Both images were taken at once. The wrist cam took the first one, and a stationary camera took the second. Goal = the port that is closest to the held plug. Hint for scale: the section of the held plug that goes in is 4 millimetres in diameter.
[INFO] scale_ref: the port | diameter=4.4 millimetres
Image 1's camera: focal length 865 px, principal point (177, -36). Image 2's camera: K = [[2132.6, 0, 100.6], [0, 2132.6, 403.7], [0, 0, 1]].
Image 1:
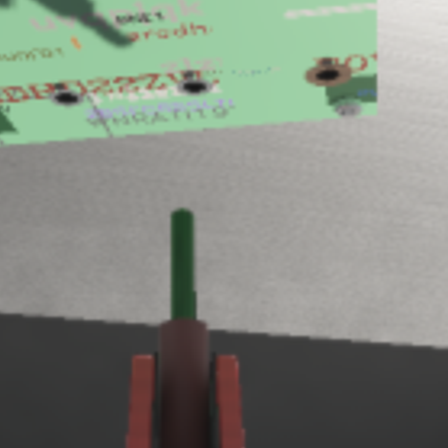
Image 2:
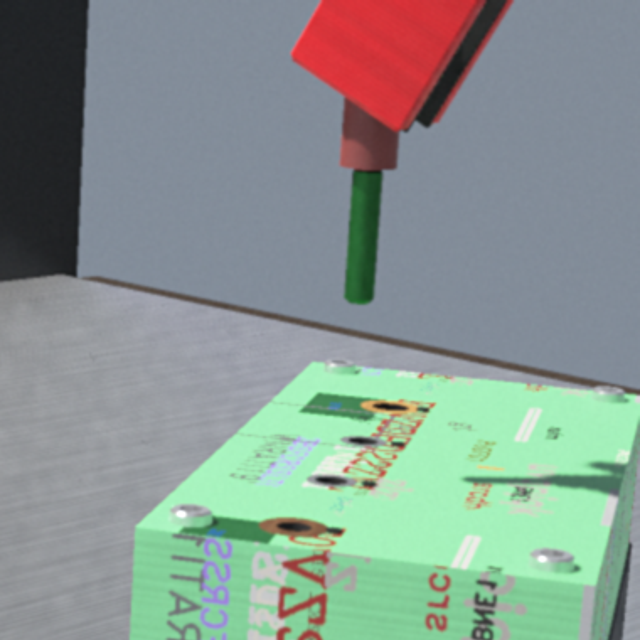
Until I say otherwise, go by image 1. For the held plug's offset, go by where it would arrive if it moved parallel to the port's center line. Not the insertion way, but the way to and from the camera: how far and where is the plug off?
1.2 mm too close to the camera
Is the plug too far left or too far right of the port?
left
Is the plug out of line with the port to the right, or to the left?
left
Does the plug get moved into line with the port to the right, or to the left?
right
